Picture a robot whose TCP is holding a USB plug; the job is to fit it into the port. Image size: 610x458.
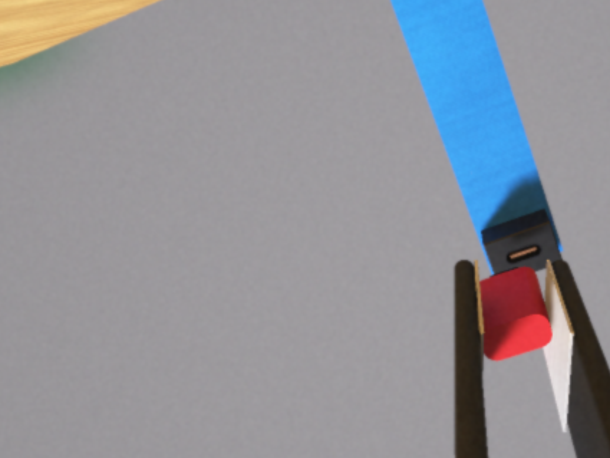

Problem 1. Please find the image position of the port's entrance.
(523, 254)

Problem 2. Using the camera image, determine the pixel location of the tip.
(505, 275)

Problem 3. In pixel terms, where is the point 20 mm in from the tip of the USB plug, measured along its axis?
(511, 310)

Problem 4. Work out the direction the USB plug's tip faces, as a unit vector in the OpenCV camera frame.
[0.00, -0.40, 0.92]

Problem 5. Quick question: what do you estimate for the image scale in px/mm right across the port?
4.1

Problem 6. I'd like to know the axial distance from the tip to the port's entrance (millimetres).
6.7

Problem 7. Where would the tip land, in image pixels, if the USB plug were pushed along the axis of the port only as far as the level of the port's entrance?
(502, 264)

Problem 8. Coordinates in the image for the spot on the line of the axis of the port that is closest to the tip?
(526, 264)

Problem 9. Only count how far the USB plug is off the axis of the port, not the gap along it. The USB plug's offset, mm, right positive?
-5.6 mm

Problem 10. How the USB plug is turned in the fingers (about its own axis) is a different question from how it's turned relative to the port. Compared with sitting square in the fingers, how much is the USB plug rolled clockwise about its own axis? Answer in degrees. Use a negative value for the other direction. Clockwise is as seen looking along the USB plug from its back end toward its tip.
-20

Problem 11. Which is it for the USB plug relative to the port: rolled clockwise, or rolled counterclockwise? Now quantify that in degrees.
0°

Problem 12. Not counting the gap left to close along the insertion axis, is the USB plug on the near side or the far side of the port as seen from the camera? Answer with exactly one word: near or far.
far

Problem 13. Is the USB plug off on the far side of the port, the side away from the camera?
Yes
